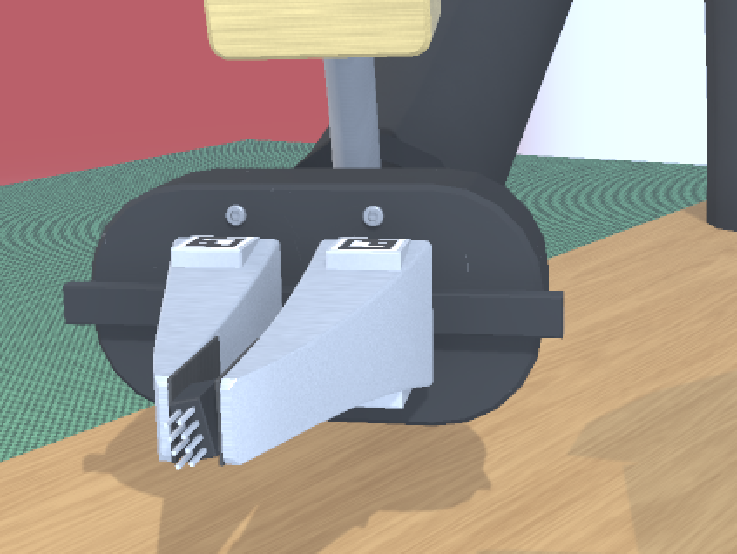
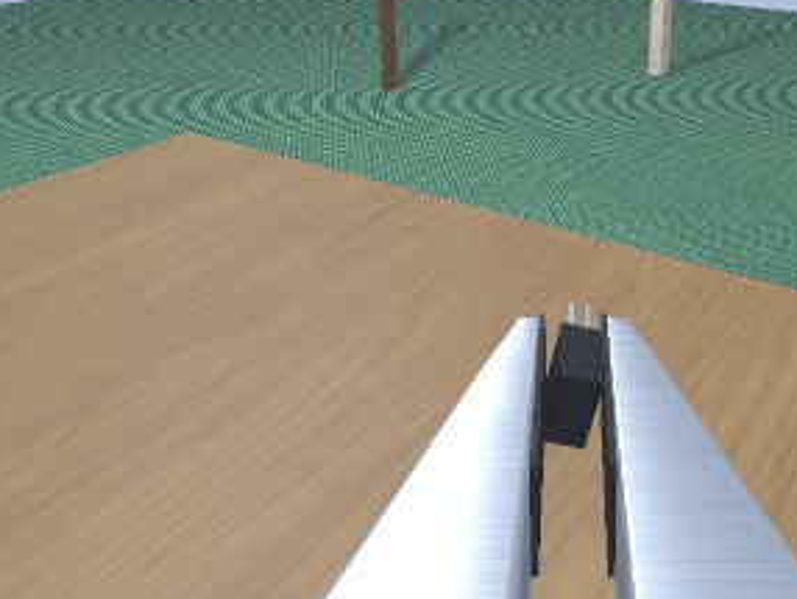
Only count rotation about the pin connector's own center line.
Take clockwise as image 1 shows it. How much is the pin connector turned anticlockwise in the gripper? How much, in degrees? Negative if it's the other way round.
14
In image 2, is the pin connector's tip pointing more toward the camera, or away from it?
Away
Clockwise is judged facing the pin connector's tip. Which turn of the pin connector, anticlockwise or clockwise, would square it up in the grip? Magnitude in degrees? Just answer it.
Clockwise, 14°
